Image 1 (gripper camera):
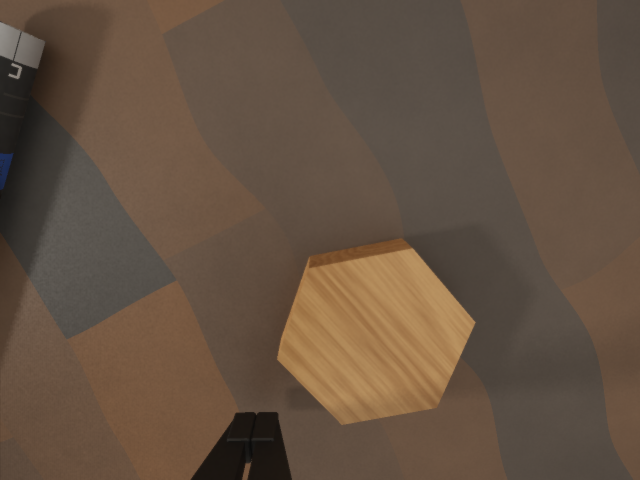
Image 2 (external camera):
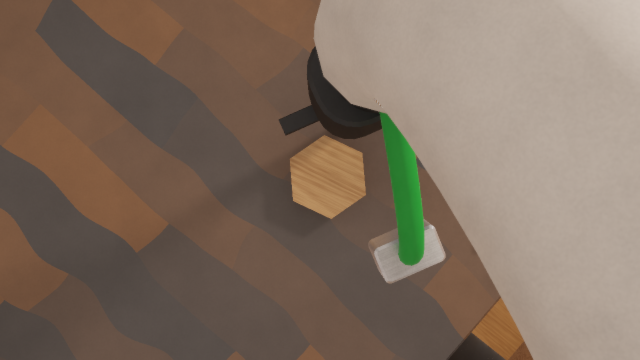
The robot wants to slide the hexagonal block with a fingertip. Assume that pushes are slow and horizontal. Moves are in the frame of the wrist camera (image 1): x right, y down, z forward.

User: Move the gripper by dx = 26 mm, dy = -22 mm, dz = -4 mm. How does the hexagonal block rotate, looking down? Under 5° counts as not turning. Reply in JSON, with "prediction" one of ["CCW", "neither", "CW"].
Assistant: {"prediction": "neither"}

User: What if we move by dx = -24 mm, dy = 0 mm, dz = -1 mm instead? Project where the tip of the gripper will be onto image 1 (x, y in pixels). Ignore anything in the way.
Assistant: (191, 424)
